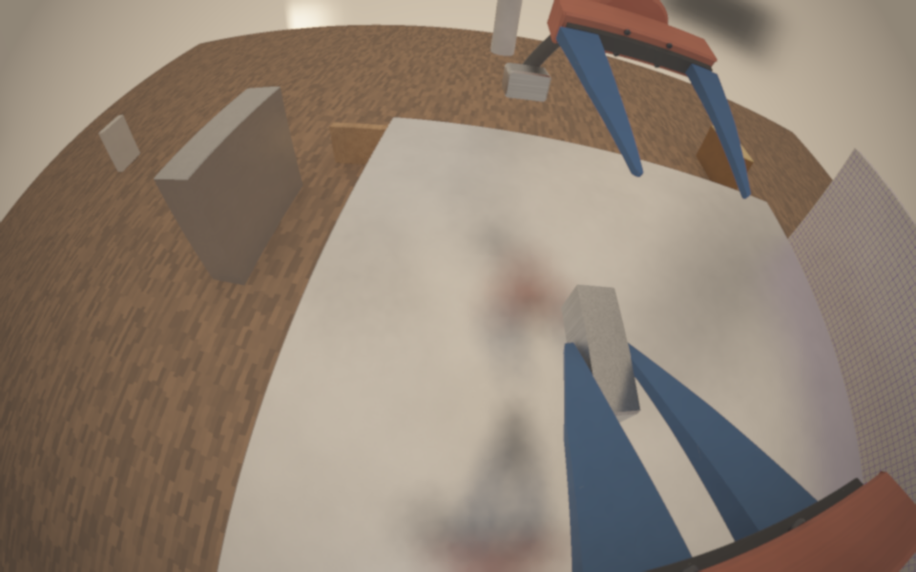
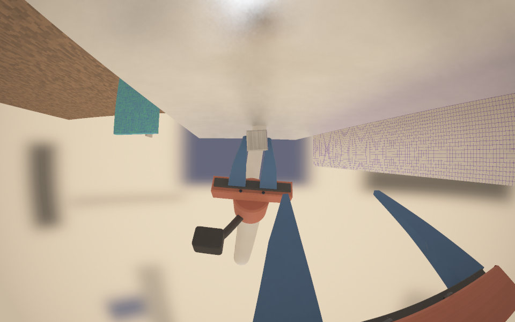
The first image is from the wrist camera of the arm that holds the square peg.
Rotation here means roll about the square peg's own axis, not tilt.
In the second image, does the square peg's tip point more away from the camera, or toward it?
toward
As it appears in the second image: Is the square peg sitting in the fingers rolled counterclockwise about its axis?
yes
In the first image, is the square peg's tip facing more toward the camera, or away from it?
away
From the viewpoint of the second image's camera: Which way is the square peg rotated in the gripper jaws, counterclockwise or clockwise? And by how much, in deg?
counterclockwise, 8°
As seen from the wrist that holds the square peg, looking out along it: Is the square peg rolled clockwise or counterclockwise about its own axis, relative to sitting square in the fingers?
clockwise
